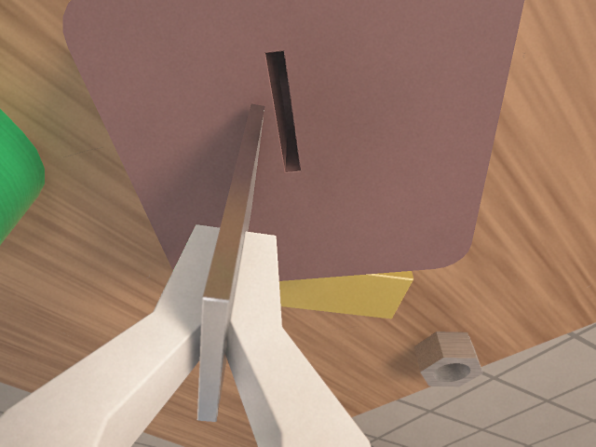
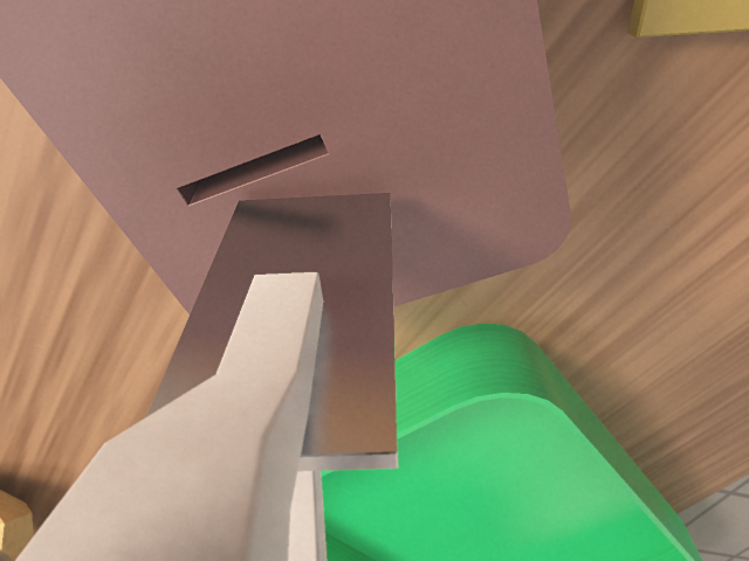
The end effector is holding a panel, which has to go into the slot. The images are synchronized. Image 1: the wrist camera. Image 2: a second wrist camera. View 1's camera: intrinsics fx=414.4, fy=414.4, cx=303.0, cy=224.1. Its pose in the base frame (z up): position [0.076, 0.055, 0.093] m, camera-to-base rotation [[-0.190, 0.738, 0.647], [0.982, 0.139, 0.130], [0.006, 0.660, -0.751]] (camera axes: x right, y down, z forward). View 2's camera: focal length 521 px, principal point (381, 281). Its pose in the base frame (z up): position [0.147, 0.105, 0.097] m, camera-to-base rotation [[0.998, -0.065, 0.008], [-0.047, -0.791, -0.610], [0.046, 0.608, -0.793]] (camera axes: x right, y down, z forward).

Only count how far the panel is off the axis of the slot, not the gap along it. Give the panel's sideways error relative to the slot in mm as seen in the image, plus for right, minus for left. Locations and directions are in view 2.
+14 mm
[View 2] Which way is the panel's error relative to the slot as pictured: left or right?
Right
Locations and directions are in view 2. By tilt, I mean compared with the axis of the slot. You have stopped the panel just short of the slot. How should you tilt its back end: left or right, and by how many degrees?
Right, 2.2°
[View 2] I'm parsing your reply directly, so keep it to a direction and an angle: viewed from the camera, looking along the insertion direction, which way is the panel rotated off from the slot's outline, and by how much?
clockwise 16.7°
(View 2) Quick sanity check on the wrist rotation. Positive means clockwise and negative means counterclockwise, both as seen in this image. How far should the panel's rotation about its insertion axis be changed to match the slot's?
-16.7°
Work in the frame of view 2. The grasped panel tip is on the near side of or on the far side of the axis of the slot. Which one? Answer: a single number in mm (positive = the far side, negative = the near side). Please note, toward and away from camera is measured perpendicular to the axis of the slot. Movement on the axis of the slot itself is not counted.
2
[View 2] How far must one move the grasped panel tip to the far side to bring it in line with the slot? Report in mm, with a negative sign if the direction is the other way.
-2
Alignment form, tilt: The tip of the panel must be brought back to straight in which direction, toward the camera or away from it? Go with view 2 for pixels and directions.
The tip must be brought back 1.7° away from the camera.
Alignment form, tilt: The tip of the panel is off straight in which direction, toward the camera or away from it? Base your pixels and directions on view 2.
The tip is off straight by 1.7° toward the camera.
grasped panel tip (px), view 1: (251, 161)
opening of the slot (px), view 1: (284, 118)
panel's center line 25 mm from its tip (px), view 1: (239, 220)
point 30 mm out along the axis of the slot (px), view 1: (280, 191)
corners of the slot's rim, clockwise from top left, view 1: (265, 53), (283, 51), (300, 171), (285, 172)
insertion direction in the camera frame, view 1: [-0.01, -0.66, 0.75]
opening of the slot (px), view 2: (251, 171)
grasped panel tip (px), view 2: (315, 203)
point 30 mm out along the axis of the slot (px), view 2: (222, 255)
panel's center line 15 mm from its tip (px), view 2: (307, 244)
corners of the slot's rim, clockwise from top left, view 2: (177, 188), (320, 135), (328, 153), (188, 205)
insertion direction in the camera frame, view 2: [-0.05, -0.61, 0.79]
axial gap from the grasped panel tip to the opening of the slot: 3 mm
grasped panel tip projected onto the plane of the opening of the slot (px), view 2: (316, 196)
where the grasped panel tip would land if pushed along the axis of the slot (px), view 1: (252, 155)
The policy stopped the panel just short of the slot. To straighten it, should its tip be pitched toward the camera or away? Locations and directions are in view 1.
Its tip should be pitched toward the camera.
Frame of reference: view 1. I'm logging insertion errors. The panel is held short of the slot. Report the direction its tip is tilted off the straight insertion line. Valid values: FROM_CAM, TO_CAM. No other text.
FROM_CAM
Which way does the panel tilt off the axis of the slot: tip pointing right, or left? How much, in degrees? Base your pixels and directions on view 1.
right, 0.8°
